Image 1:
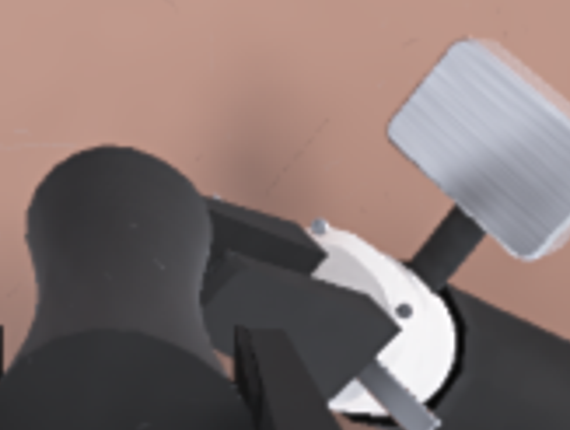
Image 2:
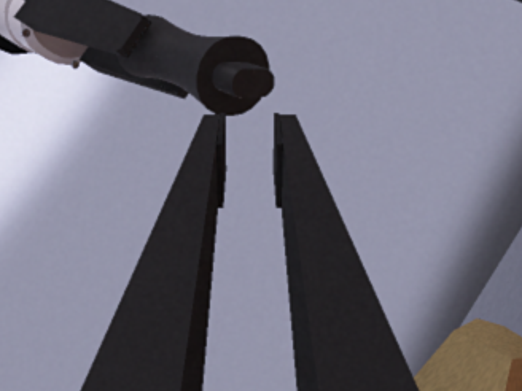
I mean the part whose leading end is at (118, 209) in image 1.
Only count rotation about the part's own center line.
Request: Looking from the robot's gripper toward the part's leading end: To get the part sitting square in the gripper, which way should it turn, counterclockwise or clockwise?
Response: counterclockwise
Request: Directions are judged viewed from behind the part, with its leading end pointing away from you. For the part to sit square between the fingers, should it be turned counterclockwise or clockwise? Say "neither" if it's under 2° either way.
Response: counterclockwise
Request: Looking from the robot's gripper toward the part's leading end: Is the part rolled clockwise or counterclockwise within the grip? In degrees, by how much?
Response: 30° clockwise
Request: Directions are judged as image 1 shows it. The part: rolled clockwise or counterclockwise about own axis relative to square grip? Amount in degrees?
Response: 30° clockwise
